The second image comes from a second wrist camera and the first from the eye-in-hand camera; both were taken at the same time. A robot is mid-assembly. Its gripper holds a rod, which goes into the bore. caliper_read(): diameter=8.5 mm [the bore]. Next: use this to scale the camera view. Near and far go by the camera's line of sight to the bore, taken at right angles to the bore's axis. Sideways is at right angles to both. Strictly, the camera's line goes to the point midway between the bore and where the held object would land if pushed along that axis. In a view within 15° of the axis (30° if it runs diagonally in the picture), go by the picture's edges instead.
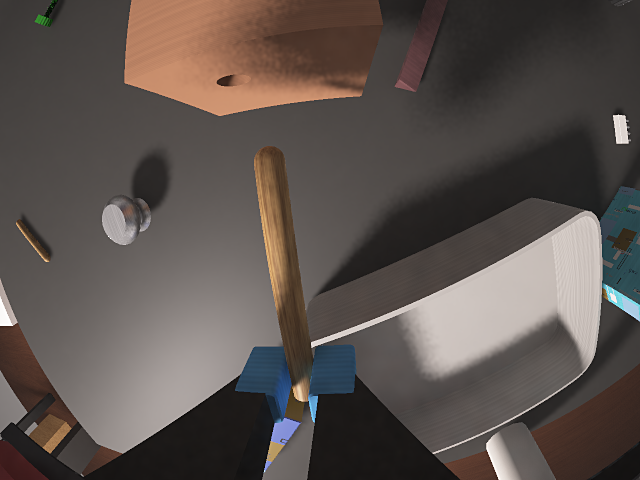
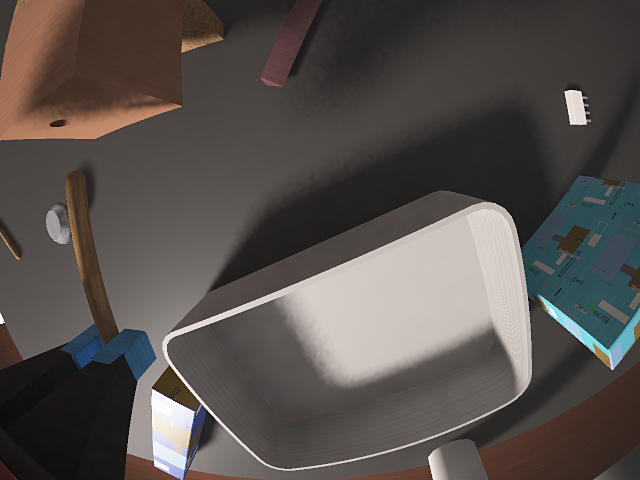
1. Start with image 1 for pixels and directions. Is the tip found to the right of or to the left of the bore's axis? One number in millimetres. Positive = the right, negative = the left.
+6.8
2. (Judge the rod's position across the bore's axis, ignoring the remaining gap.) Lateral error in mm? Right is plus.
6.8 mm
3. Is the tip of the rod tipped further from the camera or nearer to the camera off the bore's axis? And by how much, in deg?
further, 4.6°
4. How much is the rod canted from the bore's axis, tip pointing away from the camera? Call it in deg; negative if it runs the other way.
+4.6
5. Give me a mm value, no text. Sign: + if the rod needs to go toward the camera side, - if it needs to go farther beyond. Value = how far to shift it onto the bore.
-1.9
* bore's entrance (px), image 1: [233, 80]
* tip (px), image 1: [267, 146]
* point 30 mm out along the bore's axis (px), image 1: [245, 200]
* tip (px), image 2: [74, 170]
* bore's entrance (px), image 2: [60, 123]
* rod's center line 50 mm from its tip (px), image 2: [104, 322]
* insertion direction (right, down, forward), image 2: [-0.10, -0.96, -0.25]
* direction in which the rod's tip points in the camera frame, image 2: [-0.12, -0.98, -0.17]
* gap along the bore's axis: 18.0 mm
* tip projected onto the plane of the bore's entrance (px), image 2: [71, 116]
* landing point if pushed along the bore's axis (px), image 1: [261, 75]
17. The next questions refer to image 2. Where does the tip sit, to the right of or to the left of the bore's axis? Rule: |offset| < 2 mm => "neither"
right
